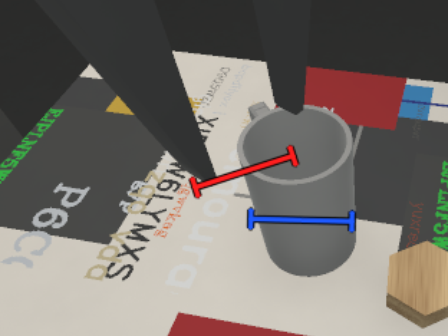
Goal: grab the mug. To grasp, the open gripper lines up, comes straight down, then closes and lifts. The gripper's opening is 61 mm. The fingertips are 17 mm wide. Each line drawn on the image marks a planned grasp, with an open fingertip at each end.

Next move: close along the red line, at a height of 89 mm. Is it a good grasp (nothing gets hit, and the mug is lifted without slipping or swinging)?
Yes
